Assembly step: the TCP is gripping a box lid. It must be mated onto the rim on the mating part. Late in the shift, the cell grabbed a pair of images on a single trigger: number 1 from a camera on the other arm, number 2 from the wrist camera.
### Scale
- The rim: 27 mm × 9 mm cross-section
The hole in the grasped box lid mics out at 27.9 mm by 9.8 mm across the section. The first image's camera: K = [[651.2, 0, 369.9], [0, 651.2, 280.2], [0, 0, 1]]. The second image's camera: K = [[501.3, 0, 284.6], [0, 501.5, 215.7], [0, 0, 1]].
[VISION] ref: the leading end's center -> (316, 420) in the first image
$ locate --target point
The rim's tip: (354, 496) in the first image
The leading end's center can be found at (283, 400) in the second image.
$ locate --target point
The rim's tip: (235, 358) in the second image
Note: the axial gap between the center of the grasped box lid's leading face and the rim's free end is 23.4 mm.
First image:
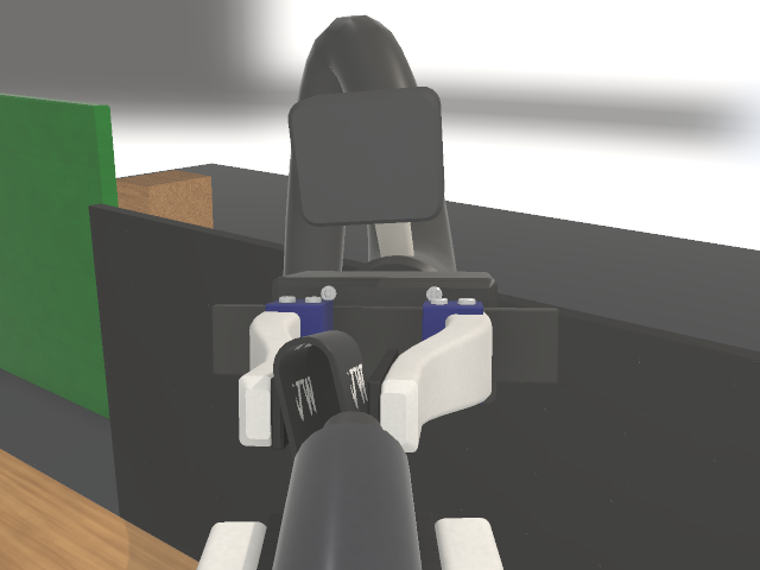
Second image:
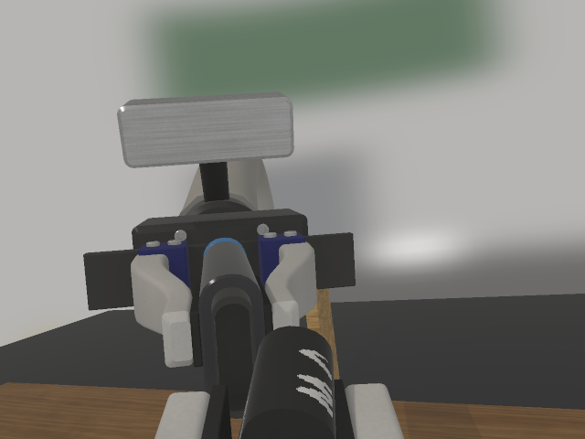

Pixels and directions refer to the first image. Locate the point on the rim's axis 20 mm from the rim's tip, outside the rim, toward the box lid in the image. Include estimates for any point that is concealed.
(355, 430)
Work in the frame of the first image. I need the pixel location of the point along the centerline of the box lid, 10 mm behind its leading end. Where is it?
(331, 410)
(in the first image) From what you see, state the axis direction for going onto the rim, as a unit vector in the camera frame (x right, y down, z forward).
[0.01, 0.25, -0.97]
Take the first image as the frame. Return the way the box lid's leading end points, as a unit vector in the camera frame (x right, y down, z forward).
[-0.22, -0.01, -0.98]
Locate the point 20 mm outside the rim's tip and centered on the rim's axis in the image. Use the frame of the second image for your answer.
(240, 399)
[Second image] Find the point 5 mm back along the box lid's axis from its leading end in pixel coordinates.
(281, 421)
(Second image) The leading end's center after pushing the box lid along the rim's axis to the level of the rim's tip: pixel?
(268, 352)
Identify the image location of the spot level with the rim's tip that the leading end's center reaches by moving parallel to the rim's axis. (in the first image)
(304, 494)
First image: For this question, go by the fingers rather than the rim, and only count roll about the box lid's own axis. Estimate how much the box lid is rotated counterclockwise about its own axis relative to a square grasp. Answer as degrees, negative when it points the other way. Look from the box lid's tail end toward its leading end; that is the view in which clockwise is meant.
-14.4
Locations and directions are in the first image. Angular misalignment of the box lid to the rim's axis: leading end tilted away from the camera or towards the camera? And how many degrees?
14.2° towards
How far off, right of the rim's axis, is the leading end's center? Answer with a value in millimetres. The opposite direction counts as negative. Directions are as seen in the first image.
-7.2
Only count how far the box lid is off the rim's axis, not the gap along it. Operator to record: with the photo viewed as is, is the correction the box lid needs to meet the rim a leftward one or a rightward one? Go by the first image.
Rightward
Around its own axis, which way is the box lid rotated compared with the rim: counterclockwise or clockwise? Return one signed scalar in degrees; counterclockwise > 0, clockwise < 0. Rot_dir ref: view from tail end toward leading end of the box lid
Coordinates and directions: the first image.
-14.8
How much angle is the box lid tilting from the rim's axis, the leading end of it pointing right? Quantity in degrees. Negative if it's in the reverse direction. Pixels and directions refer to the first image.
-14.3
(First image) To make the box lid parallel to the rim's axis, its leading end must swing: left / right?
right
